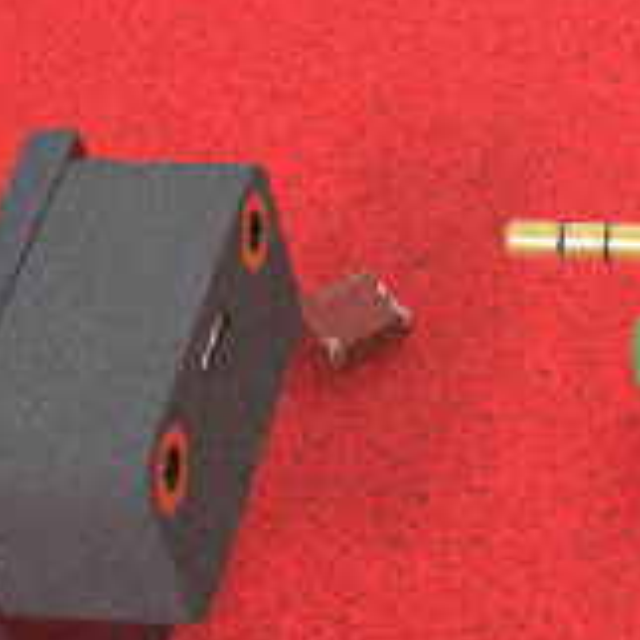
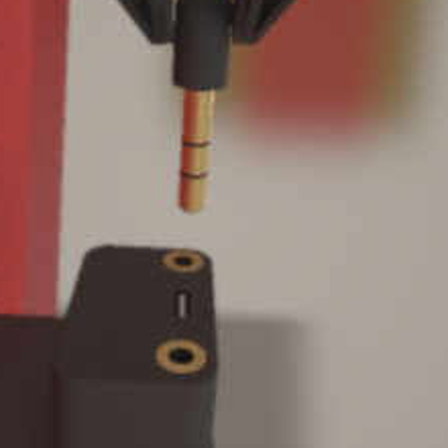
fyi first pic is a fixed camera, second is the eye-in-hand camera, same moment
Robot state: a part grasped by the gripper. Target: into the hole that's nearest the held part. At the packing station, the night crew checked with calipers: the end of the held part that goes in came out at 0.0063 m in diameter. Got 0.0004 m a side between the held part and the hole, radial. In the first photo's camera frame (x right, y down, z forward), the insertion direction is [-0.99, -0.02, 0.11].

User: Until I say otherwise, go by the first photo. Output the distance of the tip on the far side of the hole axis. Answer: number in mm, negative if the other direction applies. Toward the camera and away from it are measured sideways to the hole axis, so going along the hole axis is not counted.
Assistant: 0.1
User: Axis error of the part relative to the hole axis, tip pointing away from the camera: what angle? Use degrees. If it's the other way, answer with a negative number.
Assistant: 0
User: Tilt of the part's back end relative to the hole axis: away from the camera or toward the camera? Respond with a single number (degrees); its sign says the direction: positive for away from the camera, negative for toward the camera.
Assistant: 0
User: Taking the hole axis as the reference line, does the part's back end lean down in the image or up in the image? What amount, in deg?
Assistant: 0 deg
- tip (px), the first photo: (507, 239)
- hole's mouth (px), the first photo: (254, 232)
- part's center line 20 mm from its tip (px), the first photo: (627, 243)
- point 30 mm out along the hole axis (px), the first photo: (431, 237)
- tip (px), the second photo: (190, 208)
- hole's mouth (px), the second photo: (181, 356)
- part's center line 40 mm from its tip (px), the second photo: (202, 37)
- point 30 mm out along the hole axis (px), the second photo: (187, 255)
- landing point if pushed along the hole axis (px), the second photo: (181, 356)
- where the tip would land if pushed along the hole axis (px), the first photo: (254, 231)
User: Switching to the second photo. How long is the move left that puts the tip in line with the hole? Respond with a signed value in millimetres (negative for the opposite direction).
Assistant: 0.0
